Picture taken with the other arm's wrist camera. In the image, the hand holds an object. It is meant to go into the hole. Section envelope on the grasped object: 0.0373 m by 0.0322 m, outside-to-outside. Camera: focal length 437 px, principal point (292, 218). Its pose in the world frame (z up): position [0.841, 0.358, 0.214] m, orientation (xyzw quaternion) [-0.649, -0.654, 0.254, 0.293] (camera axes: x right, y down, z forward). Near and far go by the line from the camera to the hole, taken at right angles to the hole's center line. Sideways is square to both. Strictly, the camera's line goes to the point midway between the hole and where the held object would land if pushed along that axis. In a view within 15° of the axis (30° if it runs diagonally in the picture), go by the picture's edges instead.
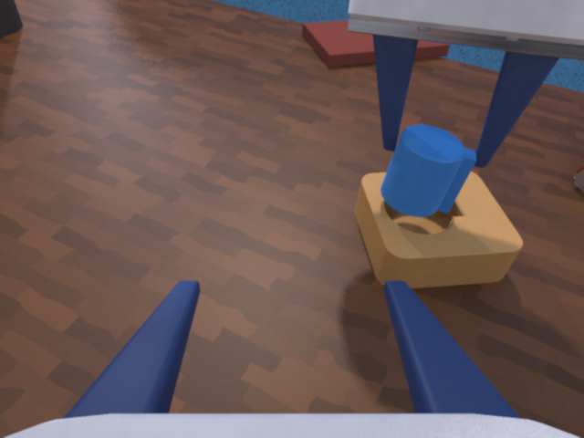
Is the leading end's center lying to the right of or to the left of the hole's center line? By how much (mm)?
7.0 mm left

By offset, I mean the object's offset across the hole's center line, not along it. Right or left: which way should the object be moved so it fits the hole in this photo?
right

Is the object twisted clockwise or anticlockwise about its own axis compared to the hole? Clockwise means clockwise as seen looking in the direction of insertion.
clockwise

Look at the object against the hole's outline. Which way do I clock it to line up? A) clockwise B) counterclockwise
B

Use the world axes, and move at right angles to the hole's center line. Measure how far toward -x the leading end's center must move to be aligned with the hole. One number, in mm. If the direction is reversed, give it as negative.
-2.1

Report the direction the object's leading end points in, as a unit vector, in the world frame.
[0.02, -0.10, -0.99]

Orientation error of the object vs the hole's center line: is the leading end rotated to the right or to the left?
left

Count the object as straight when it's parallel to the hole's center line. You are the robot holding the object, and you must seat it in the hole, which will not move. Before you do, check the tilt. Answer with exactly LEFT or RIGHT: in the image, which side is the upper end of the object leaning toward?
RIGHT

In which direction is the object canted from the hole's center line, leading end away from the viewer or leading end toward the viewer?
toward

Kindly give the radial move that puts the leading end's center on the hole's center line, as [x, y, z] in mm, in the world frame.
[2.1, 6.8, 0.0]

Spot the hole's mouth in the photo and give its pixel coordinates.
(419, 209)

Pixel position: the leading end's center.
(408, 198)

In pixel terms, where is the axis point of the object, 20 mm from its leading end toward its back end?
(421, 168)

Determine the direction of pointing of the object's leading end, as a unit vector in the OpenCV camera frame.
[-0.15, 0.72, 0.68]

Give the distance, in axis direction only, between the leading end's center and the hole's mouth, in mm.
5.9

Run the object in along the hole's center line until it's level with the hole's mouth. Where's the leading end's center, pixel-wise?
(406, 206)

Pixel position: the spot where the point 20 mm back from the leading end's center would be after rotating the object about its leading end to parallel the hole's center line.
(418, 168)

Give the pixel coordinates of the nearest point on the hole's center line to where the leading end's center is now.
(422, 201)
